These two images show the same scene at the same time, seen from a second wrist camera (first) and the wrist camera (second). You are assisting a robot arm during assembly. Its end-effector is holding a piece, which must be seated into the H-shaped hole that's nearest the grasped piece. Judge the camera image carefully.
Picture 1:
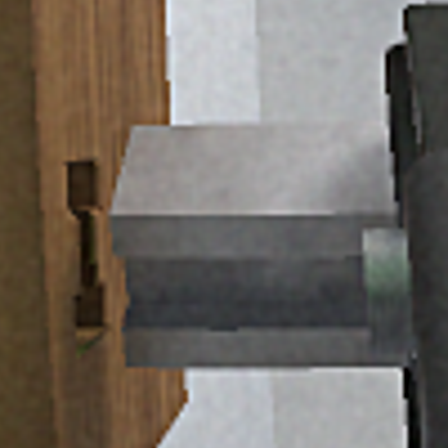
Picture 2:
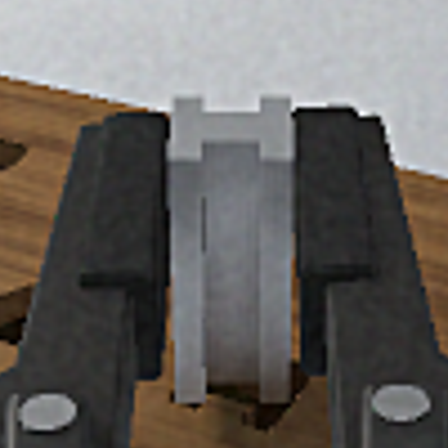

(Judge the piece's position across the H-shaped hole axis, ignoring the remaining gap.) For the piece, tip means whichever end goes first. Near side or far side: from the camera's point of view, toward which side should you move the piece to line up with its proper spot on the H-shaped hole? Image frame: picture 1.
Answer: Far side
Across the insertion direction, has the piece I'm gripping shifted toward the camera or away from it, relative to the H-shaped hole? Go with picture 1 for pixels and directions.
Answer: It has shifted toward the camera.
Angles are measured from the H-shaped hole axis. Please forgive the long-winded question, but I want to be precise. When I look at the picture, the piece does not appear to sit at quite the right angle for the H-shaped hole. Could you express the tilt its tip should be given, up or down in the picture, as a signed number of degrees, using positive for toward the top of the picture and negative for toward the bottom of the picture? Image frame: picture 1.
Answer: -2°
